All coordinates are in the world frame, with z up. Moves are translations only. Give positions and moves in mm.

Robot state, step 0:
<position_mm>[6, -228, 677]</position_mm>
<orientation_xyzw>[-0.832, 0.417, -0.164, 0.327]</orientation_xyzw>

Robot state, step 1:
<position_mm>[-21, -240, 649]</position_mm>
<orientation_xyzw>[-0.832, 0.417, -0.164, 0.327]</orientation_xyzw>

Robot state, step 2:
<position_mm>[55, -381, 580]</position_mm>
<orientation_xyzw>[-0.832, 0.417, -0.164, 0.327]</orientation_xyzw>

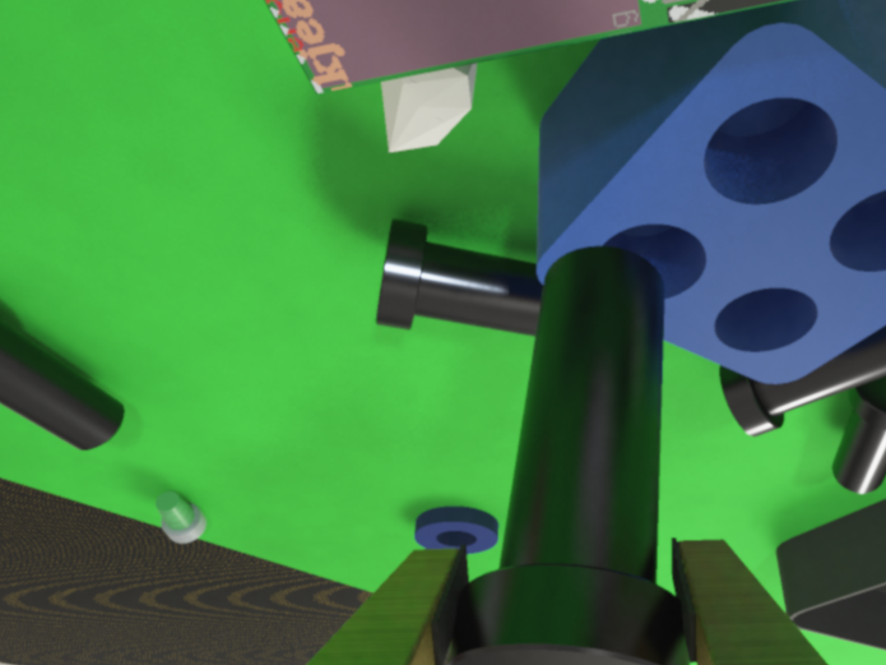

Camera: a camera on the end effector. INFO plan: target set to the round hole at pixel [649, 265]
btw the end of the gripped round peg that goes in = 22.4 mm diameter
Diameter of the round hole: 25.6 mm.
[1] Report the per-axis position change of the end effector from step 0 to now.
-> [49, -153, -97]

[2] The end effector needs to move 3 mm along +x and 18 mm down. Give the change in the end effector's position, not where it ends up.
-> [3, 0, -18]

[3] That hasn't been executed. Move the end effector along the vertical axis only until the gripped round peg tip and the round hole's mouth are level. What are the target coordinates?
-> [55, -381, 555]

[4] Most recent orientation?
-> [-0.832, 0.417, -0.164, 0.327]
